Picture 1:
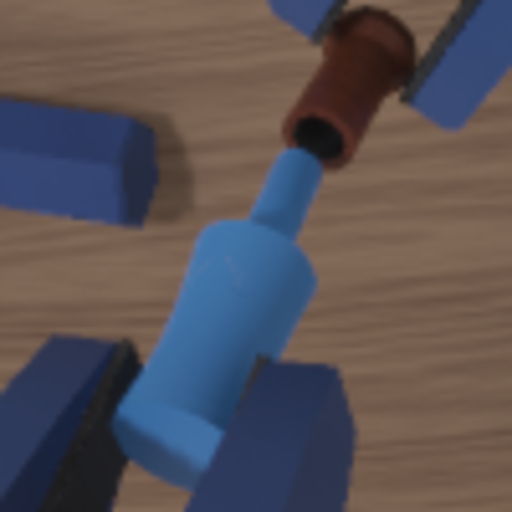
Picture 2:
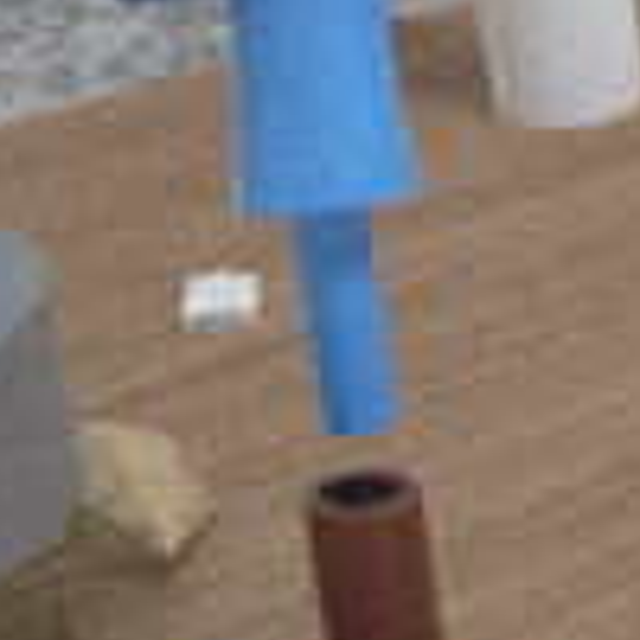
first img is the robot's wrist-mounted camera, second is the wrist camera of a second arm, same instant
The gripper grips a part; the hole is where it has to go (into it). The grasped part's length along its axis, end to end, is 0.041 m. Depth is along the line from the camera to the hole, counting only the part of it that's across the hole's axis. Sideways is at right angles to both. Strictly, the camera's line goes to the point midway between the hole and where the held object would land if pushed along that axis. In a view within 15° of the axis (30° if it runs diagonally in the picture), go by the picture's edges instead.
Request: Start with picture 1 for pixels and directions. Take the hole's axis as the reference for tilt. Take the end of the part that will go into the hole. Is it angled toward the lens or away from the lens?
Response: Toward the lens

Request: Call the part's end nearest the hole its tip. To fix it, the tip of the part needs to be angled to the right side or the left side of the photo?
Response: It needs to be angled to the right side.
